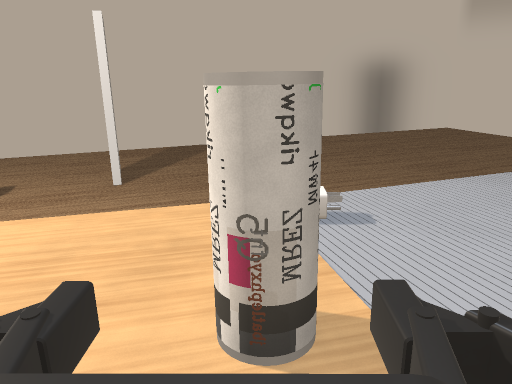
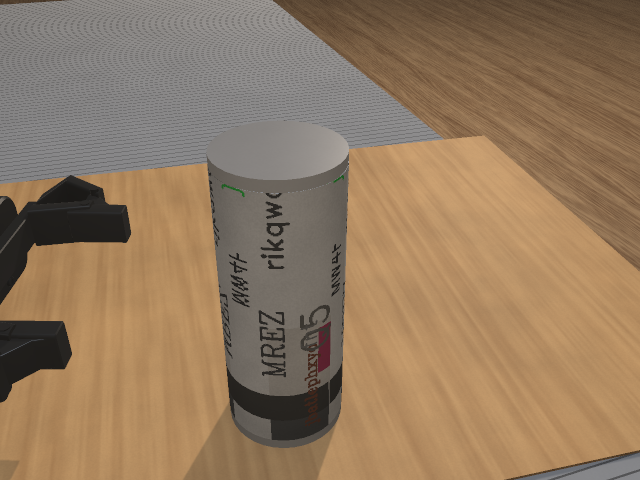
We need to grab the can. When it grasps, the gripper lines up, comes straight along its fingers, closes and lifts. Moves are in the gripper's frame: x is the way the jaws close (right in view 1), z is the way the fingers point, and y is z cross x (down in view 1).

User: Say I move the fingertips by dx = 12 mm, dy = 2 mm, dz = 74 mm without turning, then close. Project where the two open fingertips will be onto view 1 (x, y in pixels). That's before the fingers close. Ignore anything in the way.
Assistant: [186, 223] and [356, 222]

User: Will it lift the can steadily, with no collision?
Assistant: Yes.

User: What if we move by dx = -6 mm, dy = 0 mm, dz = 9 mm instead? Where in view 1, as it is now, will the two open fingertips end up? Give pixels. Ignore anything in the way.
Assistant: [90, 291] and [345, 290]

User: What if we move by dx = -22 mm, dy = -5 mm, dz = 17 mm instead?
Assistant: [51, 265] and [291, 264]

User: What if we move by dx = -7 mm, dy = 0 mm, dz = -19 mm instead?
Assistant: [40, 349] and [364, 349]

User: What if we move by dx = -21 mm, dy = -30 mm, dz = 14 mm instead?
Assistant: [37, 199] and [297, 196]
